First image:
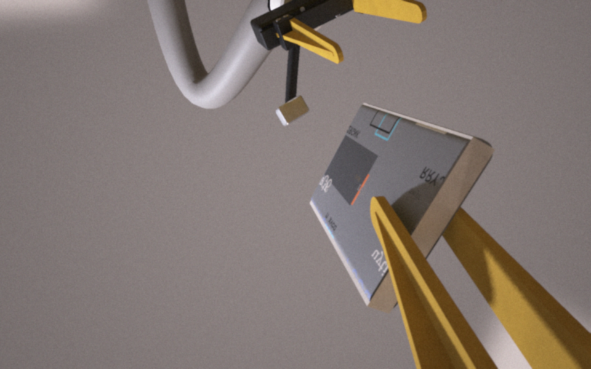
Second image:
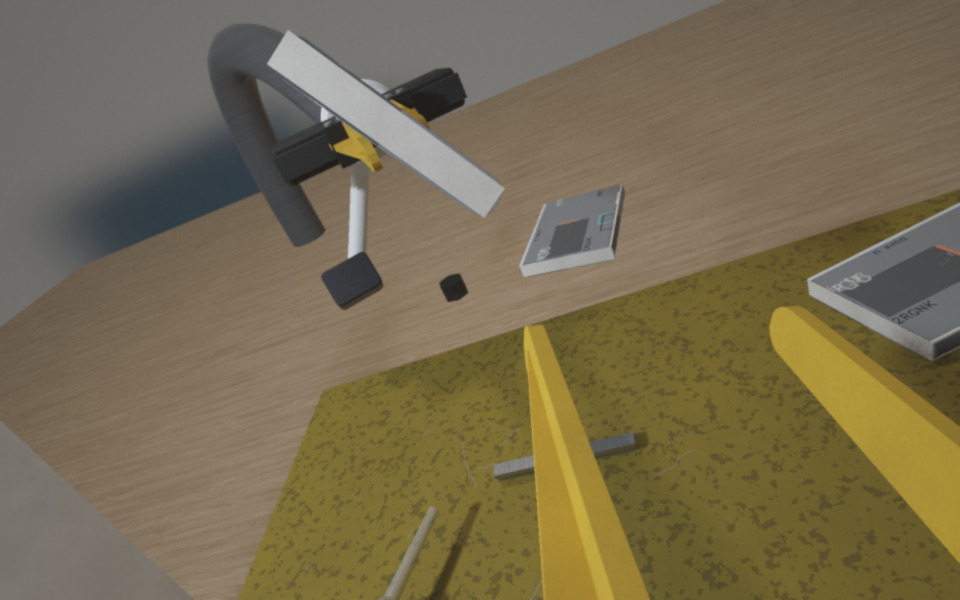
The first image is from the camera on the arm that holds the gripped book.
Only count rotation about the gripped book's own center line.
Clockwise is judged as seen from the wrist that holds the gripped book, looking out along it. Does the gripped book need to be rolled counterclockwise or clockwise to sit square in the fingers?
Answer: counterclockwise

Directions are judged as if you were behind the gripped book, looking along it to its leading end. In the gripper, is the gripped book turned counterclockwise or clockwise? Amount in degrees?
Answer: 29.9° clockwise
